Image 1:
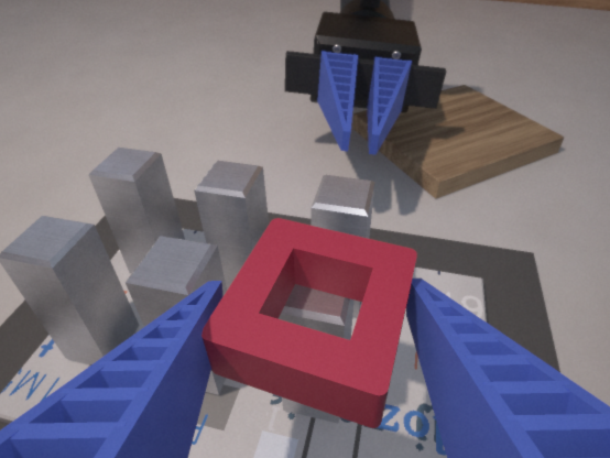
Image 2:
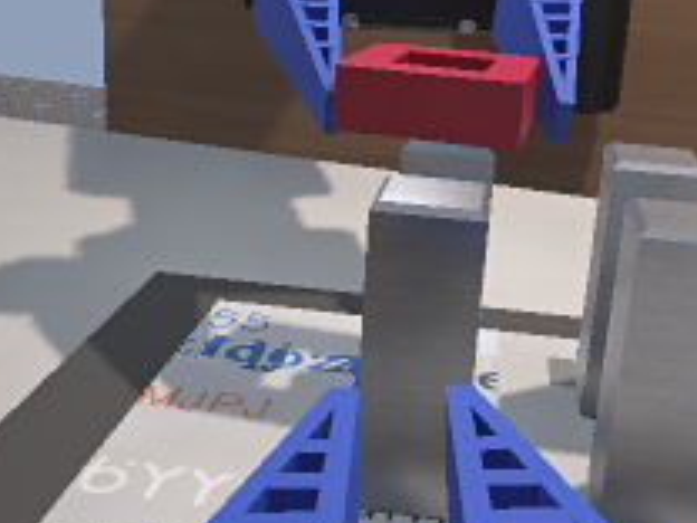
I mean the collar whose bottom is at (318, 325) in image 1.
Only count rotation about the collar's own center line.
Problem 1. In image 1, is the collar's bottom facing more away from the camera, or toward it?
away
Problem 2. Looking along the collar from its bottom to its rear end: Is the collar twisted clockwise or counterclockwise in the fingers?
counterclockwise
